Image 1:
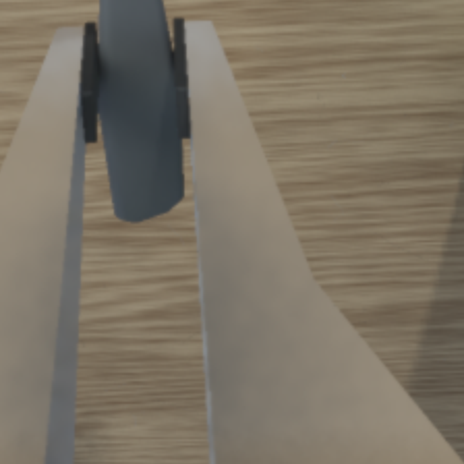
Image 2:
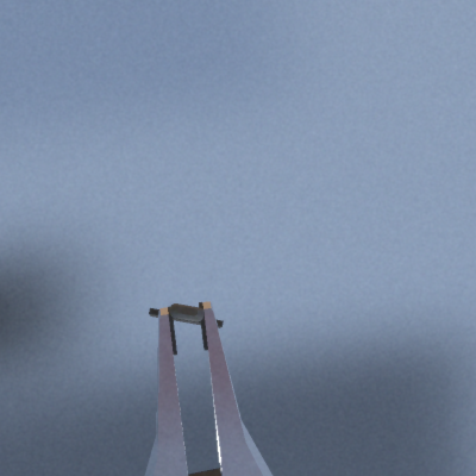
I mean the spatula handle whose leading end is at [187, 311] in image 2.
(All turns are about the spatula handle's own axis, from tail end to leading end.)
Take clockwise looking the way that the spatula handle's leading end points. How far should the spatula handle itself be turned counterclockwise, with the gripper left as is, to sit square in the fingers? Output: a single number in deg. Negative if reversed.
-18
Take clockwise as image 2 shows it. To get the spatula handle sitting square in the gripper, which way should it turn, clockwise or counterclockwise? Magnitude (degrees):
Counterclockwise, 18°
